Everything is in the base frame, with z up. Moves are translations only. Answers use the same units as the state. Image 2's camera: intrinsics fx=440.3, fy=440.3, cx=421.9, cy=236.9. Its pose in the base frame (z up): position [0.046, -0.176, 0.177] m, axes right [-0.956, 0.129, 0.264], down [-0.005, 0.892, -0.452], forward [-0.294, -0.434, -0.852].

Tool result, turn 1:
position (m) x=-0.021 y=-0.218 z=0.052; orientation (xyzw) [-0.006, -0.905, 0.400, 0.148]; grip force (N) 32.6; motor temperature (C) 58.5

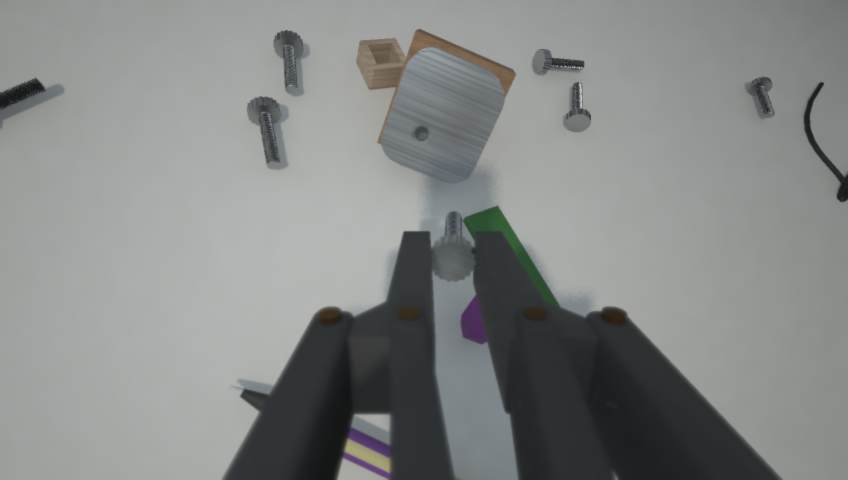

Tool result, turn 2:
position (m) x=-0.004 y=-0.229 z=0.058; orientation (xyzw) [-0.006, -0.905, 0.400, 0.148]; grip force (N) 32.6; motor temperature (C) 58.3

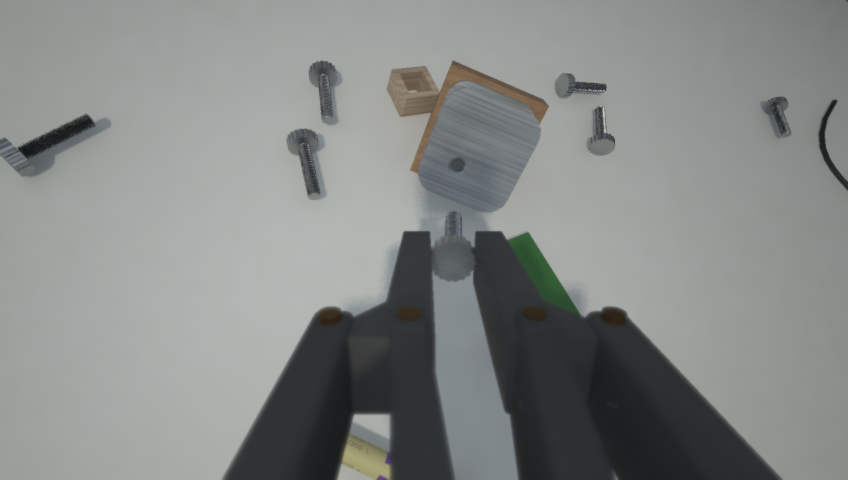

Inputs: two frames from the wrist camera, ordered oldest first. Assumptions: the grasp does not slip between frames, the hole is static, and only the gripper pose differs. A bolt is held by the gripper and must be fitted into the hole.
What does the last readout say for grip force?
32.6 N
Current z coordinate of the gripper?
0.058
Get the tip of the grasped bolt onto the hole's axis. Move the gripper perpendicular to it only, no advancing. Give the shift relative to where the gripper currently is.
x=0.000 y=-0.004 z=0.005
